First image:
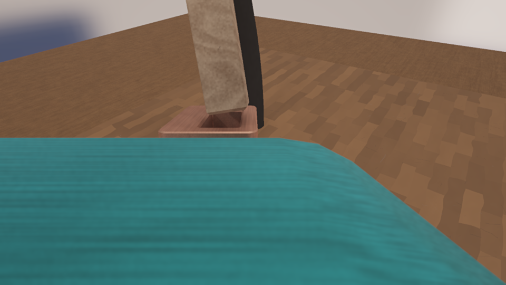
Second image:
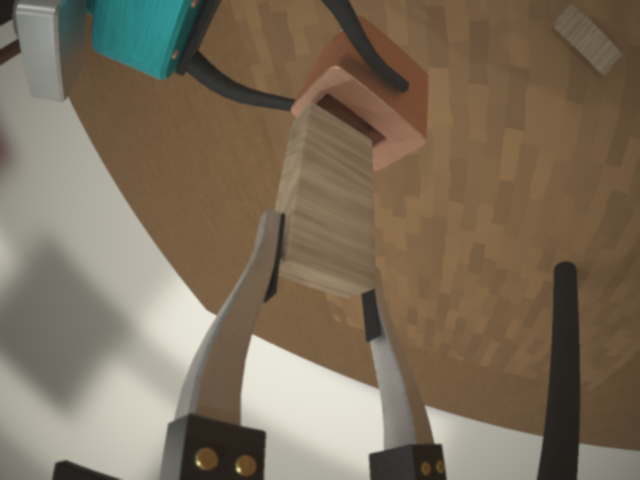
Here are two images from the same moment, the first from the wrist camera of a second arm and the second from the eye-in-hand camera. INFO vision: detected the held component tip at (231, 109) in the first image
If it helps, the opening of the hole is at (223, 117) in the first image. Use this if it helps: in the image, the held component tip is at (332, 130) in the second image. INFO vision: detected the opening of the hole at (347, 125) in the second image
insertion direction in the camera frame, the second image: [0.24, -0.87, 0.44]
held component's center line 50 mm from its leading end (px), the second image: (327, 205)
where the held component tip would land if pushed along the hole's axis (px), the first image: (231, 119)
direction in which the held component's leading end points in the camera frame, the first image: [0.15, 0.97, 0.19]
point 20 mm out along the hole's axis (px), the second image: (339, 151)

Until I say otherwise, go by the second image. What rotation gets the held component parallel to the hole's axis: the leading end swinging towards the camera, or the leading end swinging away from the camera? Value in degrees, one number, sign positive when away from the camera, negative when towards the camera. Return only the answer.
-5

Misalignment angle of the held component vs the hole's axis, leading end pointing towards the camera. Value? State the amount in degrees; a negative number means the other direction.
-5
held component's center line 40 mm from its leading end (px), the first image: (216, 25)
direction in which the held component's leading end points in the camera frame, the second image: [0.06, -0.86, 0.50]

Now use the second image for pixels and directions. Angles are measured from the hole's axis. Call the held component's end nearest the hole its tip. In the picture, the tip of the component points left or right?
left

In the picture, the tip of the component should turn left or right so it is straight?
right

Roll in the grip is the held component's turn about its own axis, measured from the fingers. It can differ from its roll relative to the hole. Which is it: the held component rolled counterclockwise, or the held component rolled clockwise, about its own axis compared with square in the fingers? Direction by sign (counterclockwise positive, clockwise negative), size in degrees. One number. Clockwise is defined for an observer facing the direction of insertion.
0
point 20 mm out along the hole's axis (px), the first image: (222, 78)
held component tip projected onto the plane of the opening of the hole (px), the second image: (335, 123)

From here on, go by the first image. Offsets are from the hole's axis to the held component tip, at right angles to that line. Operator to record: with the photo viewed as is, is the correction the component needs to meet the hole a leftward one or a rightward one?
Leftward

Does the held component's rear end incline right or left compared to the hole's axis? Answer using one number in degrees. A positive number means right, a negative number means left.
-8

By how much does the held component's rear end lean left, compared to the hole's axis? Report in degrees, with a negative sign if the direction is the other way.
8
